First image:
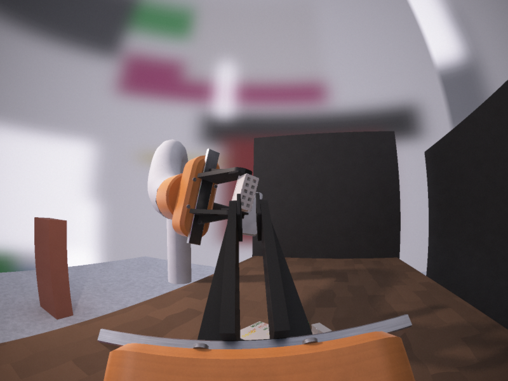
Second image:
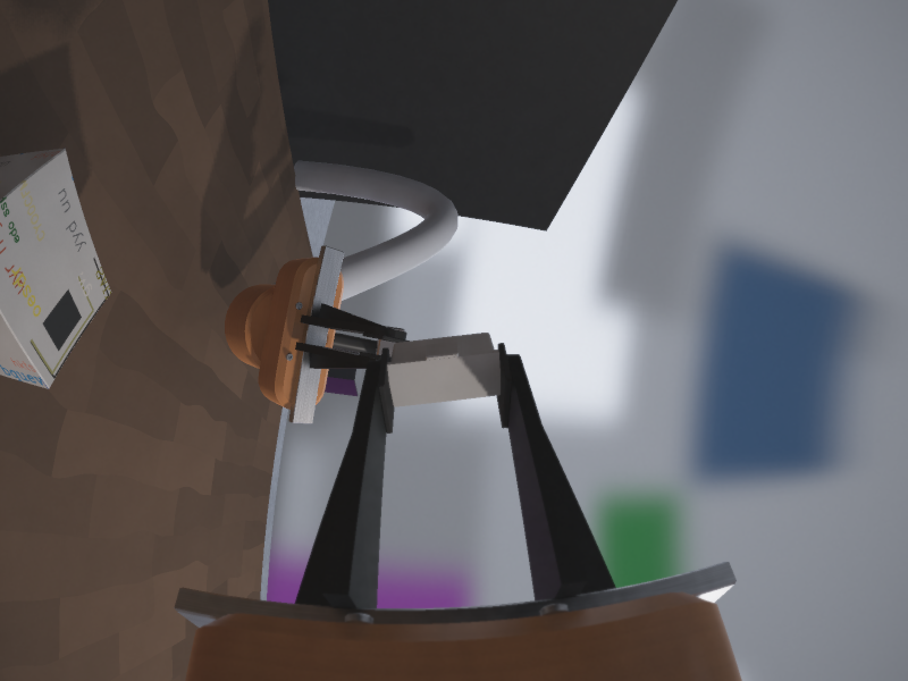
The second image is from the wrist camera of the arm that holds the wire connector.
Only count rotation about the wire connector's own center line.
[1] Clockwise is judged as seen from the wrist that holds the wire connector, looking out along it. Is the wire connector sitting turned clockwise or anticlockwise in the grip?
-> anticlockwise
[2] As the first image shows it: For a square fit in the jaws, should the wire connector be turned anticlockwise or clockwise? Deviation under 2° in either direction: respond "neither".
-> anticlockwise
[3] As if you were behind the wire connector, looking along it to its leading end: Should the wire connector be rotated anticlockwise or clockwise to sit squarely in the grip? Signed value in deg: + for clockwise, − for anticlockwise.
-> 4.5
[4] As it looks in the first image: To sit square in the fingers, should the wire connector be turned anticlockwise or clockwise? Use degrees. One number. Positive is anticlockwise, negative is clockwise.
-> 4.5
